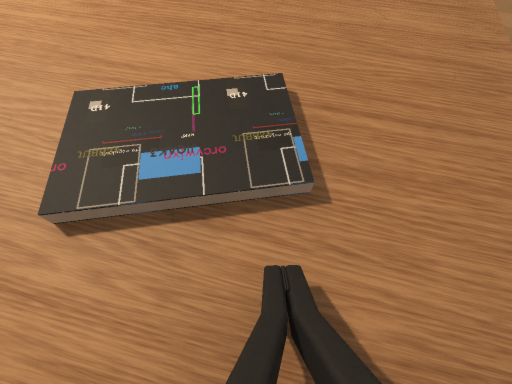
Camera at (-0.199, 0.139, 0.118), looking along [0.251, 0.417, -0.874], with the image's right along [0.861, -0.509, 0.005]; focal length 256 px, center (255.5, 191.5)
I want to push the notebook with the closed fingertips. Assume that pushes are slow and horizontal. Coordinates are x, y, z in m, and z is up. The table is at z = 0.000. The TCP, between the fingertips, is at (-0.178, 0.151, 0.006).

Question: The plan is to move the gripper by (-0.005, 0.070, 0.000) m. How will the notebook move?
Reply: It slides along with almost no turn.
